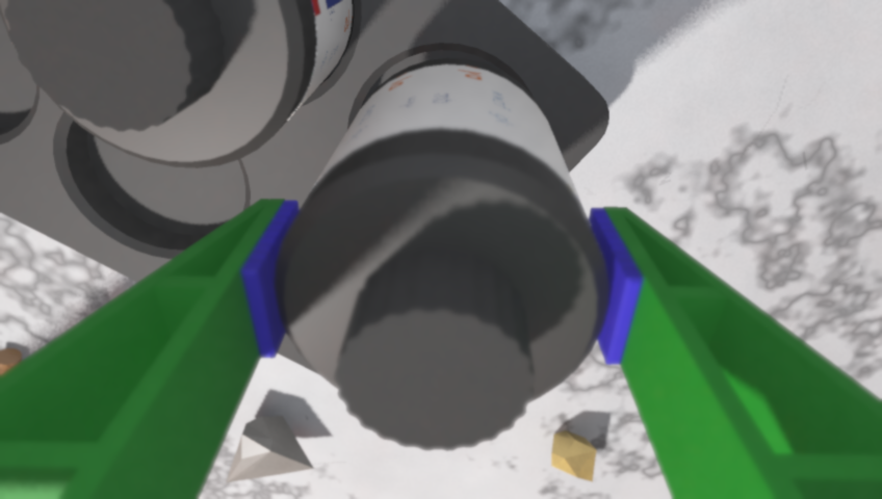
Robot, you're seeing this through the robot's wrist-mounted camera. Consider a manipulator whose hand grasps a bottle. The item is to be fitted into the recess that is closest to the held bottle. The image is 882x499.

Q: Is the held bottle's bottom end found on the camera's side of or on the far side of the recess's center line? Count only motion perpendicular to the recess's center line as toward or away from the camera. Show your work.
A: Leading end at (451, 160), recess at (445, 145)
Gap along the axis ≈ 17.8 mm
Pushed straight in, it lands at (451, 134)
Its miss has a component of 11.8 px towards the camera
Scale that way ≈ 3.71 px/mm
Offset = 11.8 / 3.71 = 3.2 mm
Answer: camera's side
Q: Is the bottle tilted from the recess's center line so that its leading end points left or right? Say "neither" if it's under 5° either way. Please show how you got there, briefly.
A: Leading end at (451, 160)
50 mm back along its center line: (441, 295)
If it were straight, that would be at (452, 292)
The difference has a component of 10.8 px left
At about 7.0 px/mm, that's 10.8 / 7.0 = 1.5 mm
Its tail end leans asin(1.5 / 50) = 2° that way, so its leading end points right
Answer: neither
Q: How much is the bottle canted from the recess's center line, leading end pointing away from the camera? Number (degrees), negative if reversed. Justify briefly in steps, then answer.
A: Leading end at (451, 160)
50 mm back along its center line: (441, 295)
If it were straight, that would be at (452, 292)
The difference has a component of 2.5 px away from the camera
At about 5.63 px/mm, that's 2.5 / 5.63 = 0.4 mm
Its tail end leans asin(0.4 / 50) = 0° that way
Answer: 0
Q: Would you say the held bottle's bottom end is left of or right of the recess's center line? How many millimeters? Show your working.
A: Leading end at (451, 160), recess at (445, 145)
Gap along the axis ≈ 17.8 mm
Pushed straight in, it lands at (451, 134)
Its miss has a component of 6.5 px right
Scale that way ≈ 3.87 px/mm
Offset = 6.5 / 3.87 = 1.7 mm
Answer: 1.7 mm right
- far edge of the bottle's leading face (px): (450, 238)
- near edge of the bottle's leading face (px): (453, 66)
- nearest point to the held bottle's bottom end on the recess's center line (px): (444, 173)
